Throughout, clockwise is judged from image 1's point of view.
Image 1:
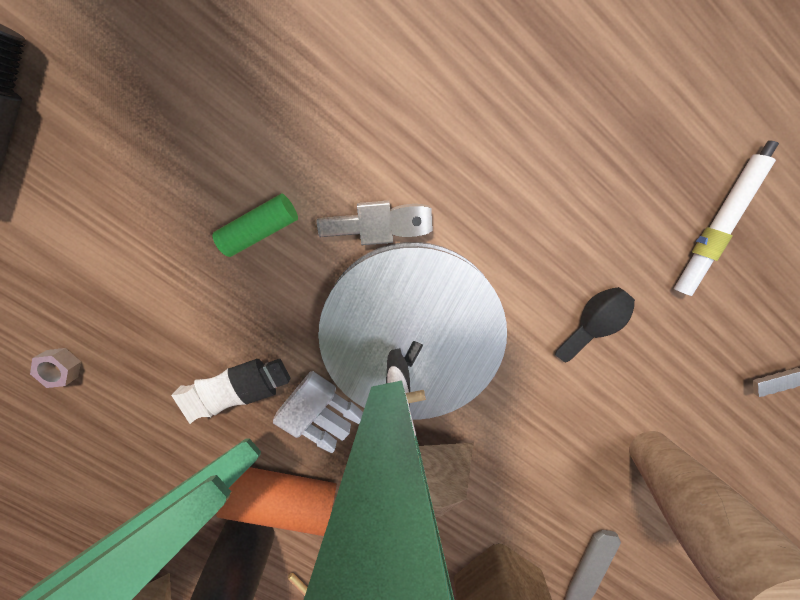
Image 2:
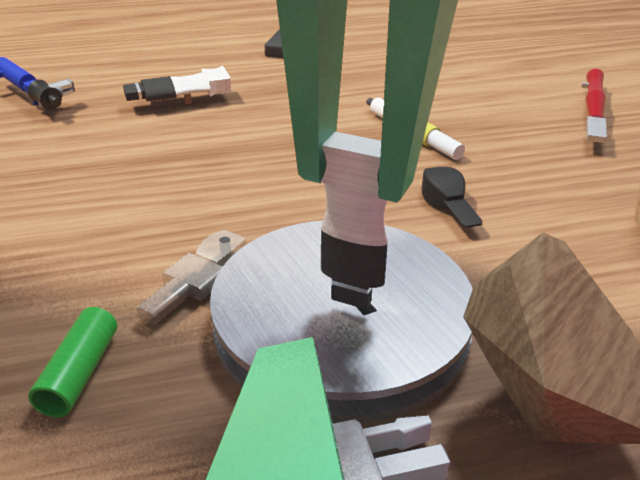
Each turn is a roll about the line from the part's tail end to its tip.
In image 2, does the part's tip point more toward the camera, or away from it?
away
